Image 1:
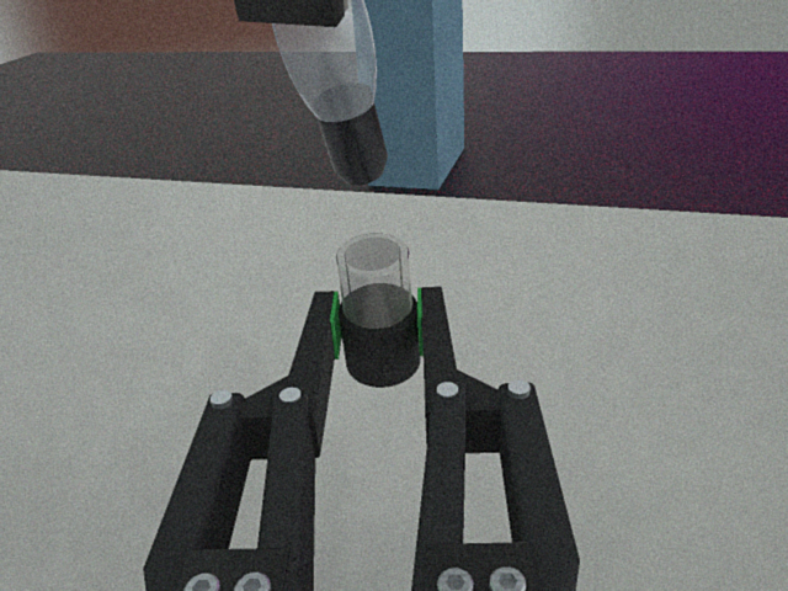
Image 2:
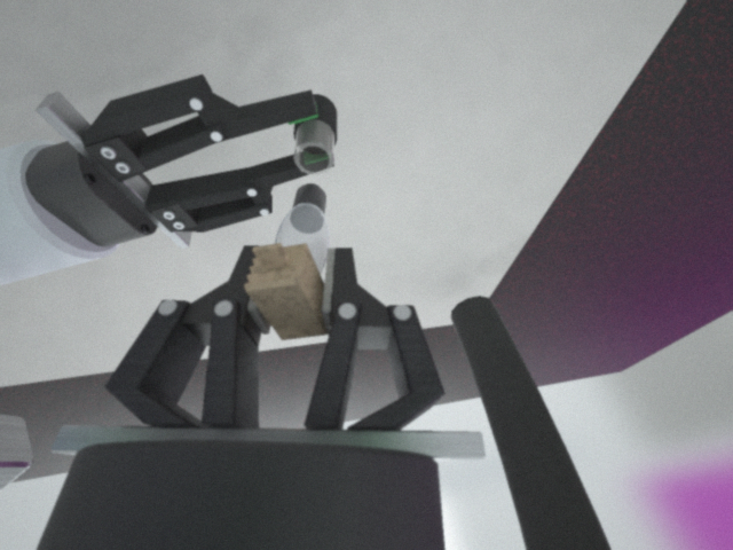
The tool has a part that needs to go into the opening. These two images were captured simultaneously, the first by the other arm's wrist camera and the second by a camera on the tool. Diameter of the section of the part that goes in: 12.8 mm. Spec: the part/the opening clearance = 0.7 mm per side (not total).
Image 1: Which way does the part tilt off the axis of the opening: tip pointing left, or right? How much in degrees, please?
9° right
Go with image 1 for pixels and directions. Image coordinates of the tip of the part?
(364, 174)
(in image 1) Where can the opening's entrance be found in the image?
(372, 253)
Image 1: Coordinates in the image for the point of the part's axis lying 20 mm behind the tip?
(340, 93)
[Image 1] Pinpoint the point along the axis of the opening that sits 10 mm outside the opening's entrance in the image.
(369, 220)
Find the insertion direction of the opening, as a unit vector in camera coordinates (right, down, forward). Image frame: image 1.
[0.06, 0.77, 0.64]
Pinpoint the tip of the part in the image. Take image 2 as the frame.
(312, 192)
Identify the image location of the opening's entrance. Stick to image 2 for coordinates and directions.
(314, 159)
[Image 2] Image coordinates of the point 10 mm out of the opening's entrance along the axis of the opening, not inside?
(313, 173)
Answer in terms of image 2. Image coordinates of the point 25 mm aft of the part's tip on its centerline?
(305, 230)
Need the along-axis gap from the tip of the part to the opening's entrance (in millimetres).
23
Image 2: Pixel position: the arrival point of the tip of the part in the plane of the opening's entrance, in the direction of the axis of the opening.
(314, 159)
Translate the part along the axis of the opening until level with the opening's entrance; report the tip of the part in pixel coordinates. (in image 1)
(372, 253)
